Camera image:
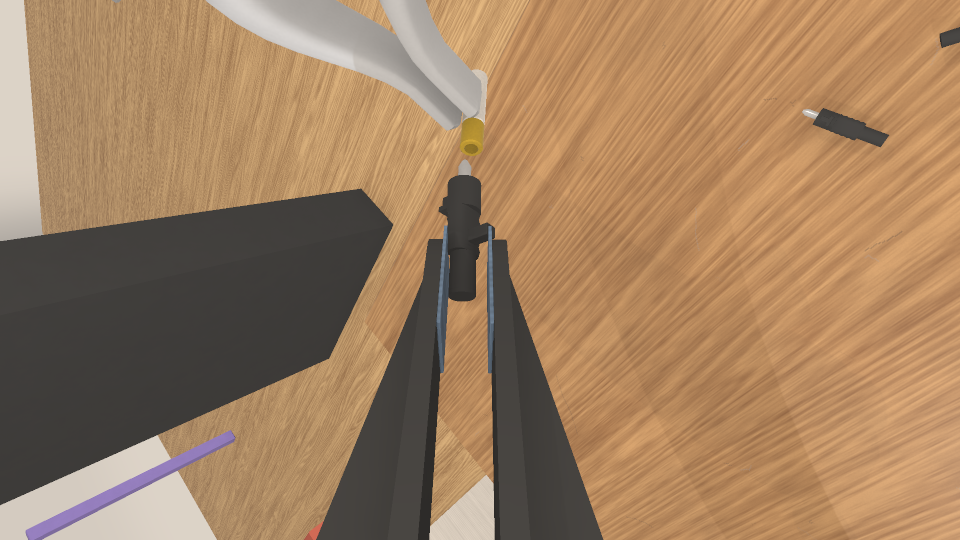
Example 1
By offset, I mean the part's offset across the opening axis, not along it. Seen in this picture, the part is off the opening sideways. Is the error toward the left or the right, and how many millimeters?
Toward the left, 1.5 mm
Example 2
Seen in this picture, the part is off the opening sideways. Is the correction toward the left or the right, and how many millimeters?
Toward the right, 1.5 mm
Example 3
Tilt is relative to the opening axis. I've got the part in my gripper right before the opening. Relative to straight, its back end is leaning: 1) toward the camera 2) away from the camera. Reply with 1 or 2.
2
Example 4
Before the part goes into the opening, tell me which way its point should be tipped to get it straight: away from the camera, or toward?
Away
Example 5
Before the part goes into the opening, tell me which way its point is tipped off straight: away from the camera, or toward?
Toward
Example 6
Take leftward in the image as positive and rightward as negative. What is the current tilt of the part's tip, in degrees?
3°
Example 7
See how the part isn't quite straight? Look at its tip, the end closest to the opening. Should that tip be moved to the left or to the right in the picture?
Right
